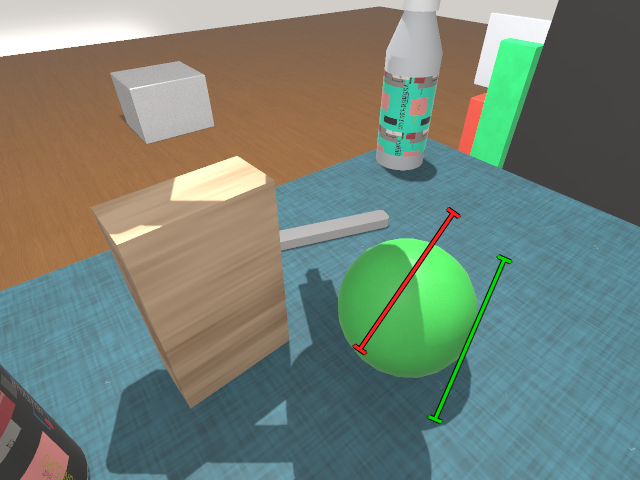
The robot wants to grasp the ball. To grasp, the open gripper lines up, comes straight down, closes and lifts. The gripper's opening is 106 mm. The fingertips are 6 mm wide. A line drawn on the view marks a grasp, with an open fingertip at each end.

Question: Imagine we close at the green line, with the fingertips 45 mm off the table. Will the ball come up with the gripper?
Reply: No.
